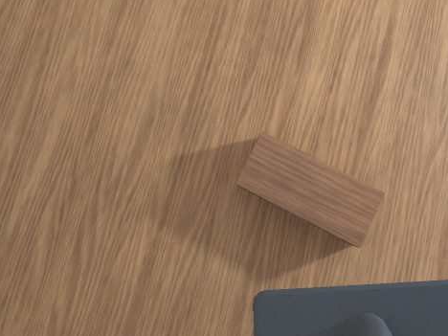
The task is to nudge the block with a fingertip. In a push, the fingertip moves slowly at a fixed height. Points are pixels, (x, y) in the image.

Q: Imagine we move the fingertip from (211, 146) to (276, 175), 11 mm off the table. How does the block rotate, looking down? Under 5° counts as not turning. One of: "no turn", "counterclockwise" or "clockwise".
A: no turn
